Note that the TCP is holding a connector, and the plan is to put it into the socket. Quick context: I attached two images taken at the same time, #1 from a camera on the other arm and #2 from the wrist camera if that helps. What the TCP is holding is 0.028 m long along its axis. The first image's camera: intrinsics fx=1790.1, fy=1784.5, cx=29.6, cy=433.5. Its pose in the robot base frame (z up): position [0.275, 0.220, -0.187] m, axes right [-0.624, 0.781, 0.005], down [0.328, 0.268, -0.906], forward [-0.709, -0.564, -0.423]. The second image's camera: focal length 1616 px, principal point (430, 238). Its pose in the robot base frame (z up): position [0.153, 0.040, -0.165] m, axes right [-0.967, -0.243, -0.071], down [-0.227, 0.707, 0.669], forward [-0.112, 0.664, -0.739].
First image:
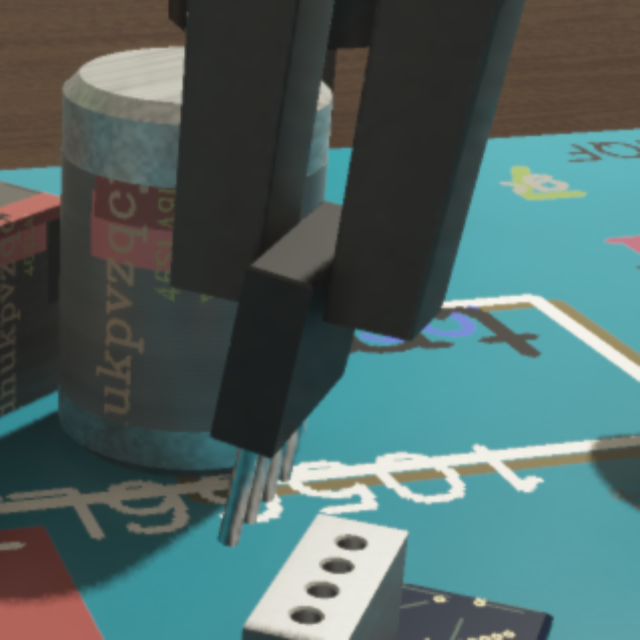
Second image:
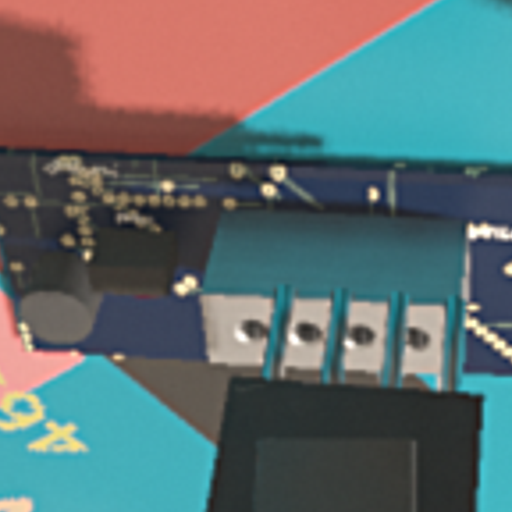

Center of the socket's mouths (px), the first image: (329, 577)
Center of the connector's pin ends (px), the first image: (255, 507)
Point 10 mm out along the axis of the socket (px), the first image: (337, 482)
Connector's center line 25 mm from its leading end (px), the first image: (310, 274)
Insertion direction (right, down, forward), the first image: [0.00, 0.91, 0.42]
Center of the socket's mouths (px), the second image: (332, 335)
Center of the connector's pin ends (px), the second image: (370, 296)
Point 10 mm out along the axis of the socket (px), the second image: (320, 415)
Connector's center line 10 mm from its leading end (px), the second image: (359, 390)
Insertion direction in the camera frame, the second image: [0.07, -0.67, 0.74]
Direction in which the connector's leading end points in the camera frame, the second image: [0.07, -0.77, 0.63]
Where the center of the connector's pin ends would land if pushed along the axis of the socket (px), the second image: (374, 269)
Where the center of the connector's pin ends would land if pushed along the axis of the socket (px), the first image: (253, 539)
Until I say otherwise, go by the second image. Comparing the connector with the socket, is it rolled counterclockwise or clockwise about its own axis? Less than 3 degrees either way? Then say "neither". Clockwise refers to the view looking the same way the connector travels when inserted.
neither
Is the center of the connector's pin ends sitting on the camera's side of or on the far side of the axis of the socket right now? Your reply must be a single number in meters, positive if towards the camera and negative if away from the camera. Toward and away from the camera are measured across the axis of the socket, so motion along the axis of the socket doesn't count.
0.0094
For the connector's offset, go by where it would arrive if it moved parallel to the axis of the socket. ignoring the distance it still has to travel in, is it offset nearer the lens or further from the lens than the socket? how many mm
nearer the lens, 9.4 mm
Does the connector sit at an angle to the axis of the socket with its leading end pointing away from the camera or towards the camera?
Towards
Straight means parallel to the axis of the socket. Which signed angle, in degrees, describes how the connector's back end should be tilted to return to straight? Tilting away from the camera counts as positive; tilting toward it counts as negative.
-9°
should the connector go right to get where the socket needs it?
no
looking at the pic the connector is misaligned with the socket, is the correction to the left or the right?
to the left
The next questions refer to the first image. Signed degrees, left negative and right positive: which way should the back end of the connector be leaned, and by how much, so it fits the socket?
-8°
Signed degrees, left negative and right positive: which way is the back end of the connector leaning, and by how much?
+8°
